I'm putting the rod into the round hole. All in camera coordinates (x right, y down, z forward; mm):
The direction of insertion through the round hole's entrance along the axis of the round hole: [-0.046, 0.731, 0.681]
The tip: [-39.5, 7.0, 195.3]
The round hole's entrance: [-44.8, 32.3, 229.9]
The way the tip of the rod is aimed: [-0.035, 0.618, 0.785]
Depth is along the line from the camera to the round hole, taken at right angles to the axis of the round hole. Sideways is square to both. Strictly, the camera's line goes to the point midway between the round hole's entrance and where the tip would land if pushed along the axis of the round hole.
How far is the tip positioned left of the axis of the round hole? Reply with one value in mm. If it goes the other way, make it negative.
-1

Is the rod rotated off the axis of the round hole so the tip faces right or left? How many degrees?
3 deg right

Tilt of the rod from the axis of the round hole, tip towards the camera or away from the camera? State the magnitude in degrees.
8 deg away

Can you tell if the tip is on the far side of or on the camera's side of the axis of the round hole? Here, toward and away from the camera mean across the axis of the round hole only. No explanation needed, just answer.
Camera's side
